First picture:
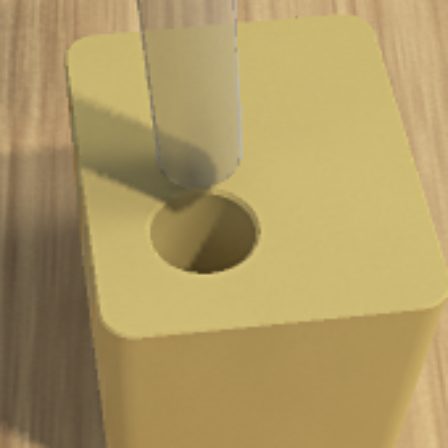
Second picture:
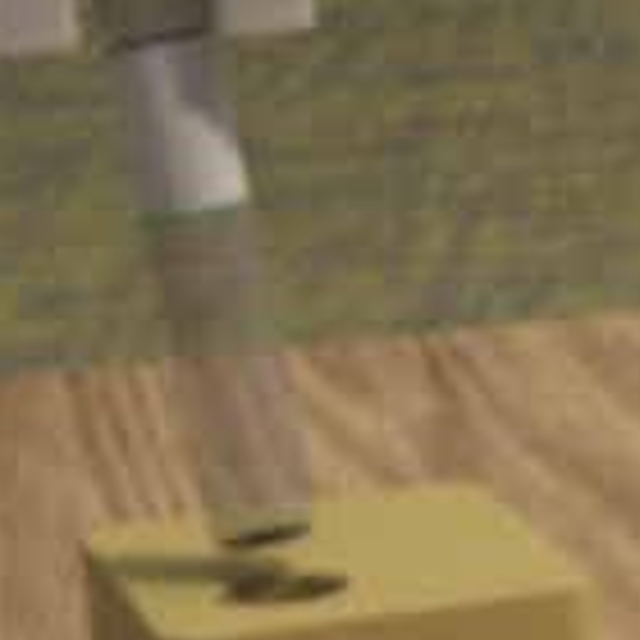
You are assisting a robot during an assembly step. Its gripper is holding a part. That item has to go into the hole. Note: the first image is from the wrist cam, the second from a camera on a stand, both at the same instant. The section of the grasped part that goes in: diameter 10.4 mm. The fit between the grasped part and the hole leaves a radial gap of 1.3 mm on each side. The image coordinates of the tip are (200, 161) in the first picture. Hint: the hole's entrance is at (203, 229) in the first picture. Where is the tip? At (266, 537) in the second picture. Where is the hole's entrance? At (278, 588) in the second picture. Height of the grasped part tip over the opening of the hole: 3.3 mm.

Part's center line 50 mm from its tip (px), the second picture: (156, 32)
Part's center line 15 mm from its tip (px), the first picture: (190, 48)
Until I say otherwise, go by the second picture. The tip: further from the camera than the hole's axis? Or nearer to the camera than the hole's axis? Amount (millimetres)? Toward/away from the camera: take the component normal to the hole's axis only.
Further, 7.7 mm
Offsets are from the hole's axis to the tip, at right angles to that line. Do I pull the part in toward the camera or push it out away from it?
Pull it in toward the camera, 7.7 mm.
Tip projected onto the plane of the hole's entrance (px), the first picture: (199, 182)
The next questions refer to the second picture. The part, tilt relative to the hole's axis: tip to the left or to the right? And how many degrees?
Right, 6°
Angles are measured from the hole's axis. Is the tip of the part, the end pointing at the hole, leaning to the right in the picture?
Yes
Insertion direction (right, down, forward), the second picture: [0.07, 0.96, 0.27]
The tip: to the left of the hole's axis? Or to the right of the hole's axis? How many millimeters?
Left, 0.7 mm
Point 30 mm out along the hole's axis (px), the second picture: (247, 281)
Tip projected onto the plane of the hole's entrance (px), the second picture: (269, 570)
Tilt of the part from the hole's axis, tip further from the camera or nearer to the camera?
Nearer
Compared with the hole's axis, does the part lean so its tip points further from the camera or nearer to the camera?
Nearer
